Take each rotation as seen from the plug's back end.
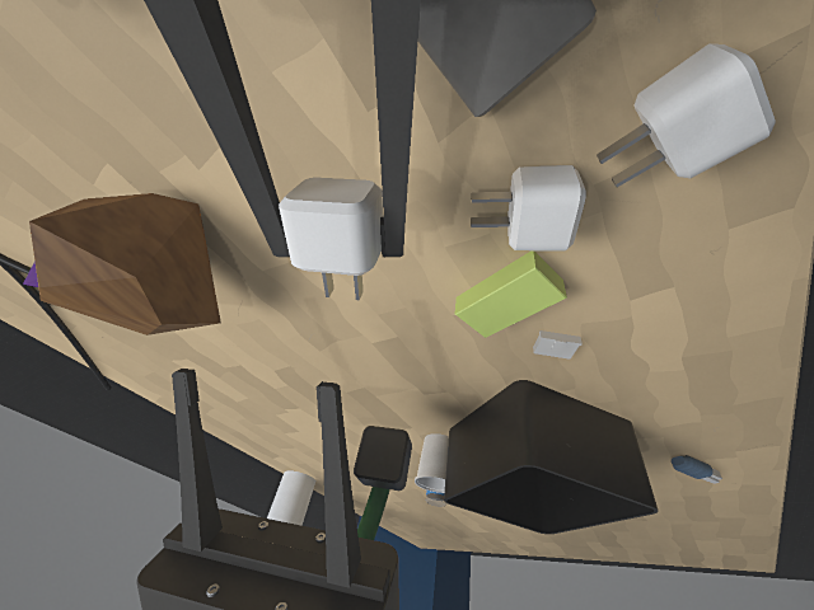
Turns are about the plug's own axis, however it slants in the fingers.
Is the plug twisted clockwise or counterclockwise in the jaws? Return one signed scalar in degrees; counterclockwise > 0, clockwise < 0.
-10
